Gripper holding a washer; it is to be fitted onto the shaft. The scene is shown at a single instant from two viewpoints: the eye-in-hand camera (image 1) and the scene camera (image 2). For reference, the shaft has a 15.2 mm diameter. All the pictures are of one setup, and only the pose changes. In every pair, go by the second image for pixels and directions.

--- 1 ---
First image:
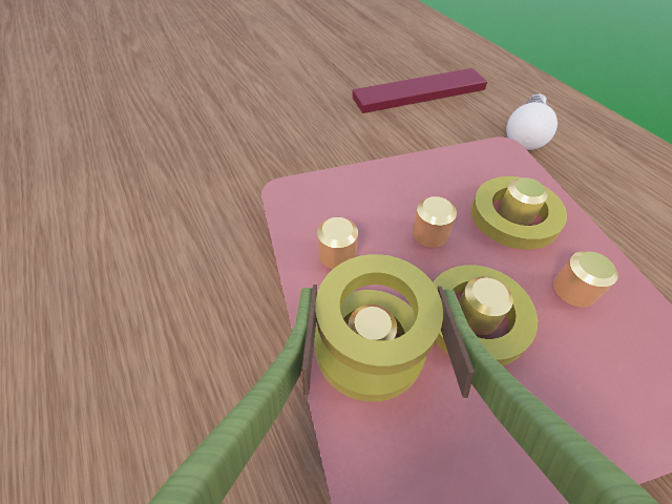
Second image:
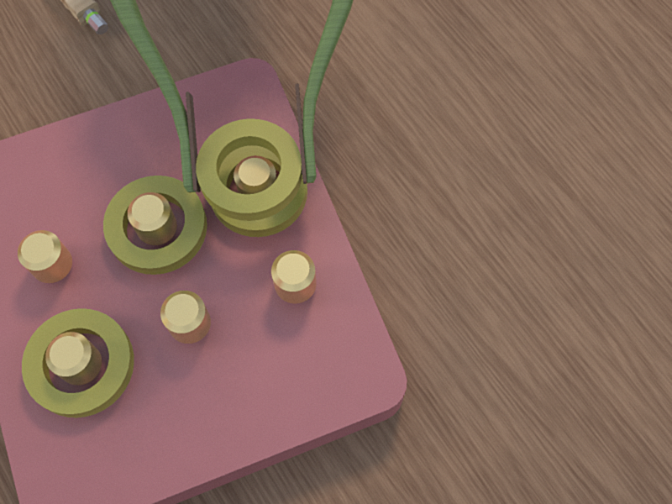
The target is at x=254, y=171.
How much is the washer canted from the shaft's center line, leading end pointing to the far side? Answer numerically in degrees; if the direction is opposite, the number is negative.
0

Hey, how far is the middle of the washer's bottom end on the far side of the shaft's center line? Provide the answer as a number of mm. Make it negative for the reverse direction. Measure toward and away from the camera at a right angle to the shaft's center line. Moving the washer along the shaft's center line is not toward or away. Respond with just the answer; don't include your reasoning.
-1.3

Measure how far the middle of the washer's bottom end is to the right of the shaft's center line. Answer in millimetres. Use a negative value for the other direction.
-1.4

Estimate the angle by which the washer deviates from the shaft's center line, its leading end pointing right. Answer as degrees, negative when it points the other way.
0
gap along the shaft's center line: 1.5 mm

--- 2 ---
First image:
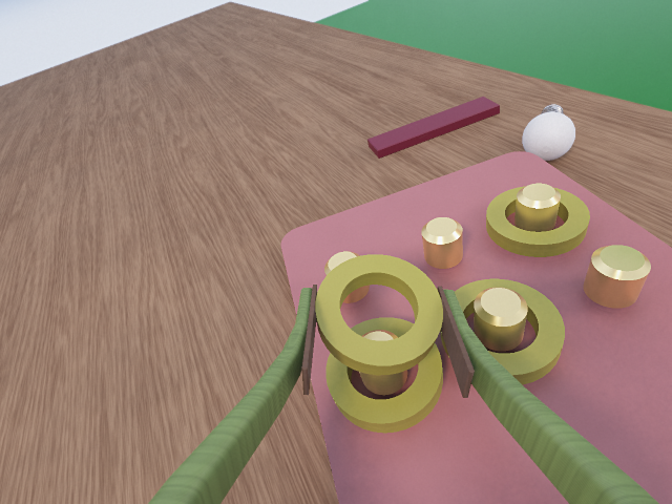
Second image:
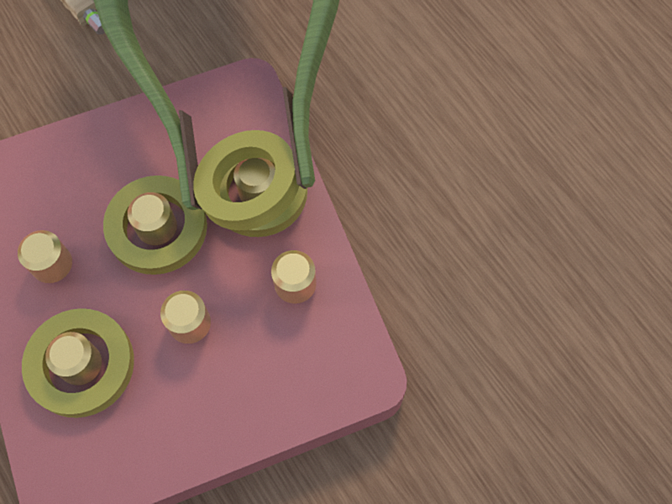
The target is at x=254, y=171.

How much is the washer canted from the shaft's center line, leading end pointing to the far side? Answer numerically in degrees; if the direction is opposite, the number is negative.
-10

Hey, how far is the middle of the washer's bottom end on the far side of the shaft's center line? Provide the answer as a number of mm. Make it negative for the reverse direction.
-7.4

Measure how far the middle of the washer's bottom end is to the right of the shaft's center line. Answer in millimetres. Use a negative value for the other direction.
-2.4

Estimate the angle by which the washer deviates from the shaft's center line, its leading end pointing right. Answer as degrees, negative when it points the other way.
+12
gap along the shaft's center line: 5.1 mm

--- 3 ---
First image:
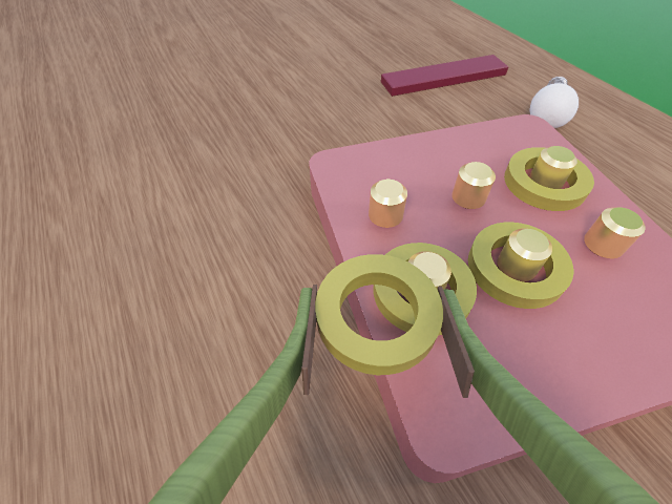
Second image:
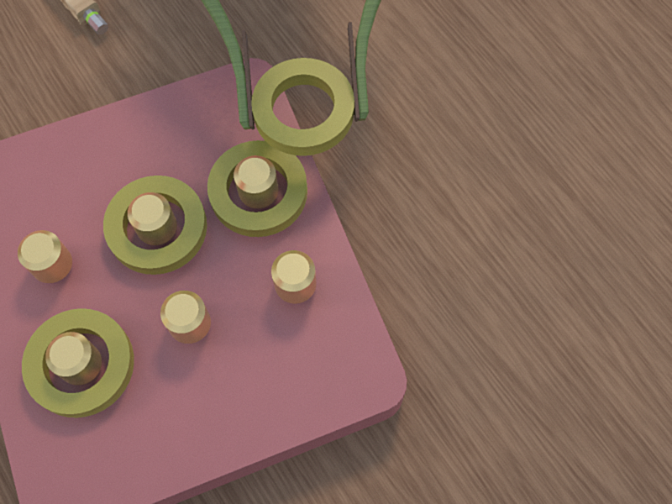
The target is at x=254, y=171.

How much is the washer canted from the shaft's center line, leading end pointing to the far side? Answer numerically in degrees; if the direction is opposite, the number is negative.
0

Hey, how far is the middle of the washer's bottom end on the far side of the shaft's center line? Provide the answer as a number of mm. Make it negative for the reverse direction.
+20.2

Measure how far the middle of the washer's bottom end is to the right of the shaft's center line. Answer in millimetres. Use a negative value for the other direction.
+21.1

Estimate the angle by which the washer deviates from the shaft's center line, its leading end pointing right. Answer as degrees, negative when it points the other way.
0
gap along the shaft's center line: 2.8 mm

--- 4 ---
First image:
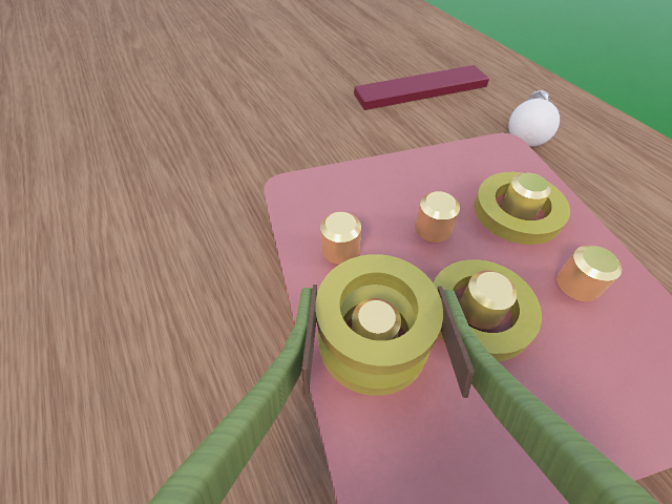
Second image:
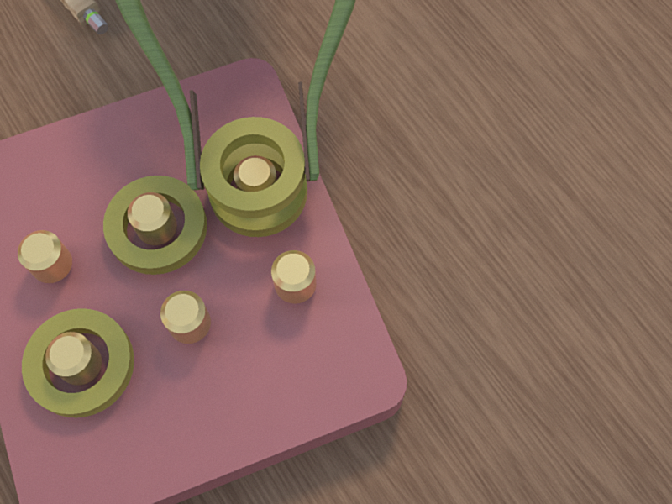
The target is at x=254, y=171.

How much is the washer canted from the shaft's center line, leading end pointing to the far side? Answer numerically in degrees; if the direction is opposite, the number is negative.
0

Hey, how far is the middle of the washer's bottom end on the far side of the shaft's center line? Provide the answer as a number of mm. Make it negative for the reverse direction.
0.0

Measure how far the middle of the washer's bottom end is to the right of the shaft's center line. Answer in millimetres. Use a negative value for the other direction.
0.0

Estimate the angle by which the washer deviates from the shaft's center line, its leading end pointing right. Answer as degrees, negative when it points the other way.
0
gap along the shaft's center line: 0.1 mm

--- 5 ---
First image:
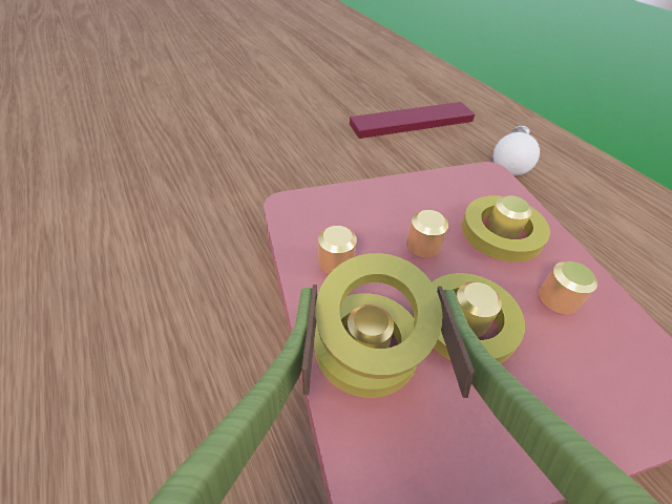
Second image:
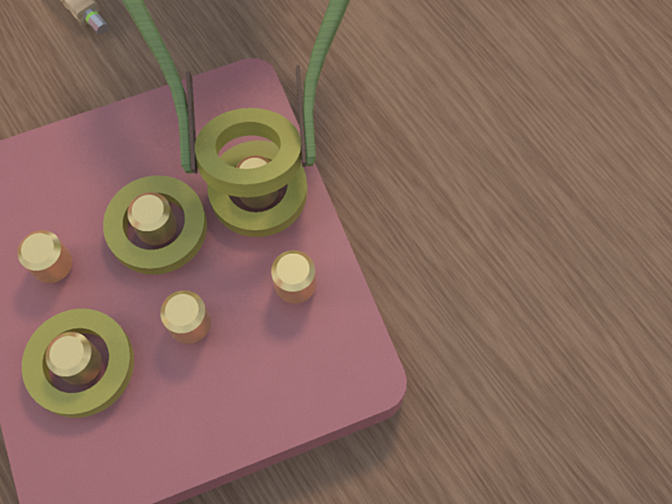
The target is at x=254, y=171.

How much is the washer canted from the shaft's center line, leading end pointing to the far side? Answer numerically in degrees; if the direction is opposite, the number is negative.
-15

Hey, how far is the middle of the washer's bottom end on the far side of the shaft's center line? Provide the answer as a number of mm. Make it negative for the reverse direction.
+2.6

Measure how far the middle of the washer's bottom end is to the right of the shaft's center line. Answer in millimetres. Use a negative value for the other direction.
-0.6

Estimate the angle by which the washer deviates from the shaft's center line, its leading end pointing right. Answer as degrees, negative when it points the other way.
-5
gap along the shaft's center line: 5.8 mm

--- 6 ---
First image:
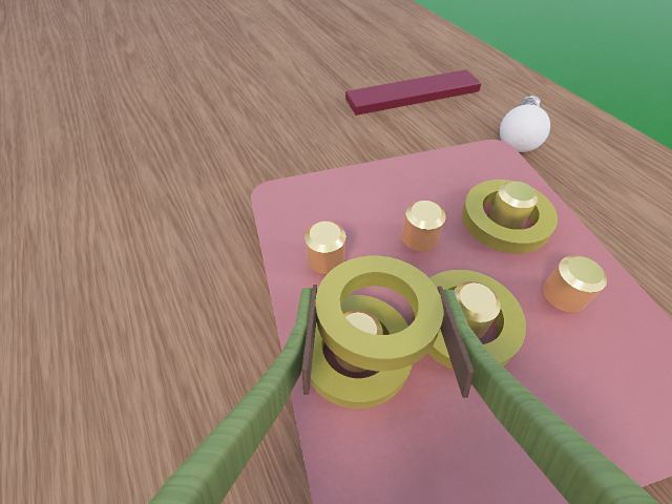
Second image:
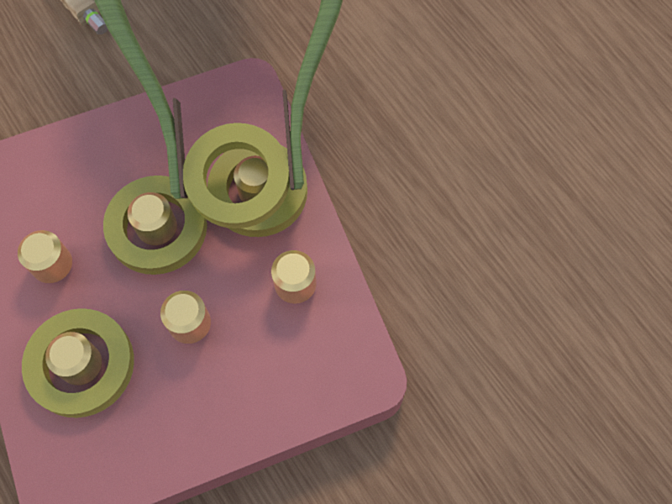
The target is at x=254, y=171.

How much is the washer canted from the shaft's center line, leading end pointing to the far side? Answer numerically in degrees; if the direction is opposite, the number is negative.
+6

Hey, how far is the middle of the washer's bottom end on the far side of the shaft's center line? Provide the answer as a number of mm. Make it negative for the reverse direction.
-2.5

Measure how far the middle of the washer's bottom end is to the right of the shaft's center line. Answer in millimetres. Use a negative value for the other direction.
-6.2

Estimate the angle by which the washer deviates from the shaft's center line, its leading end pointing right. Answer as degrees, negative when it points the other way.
+2
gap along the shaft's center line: 2.3 mm
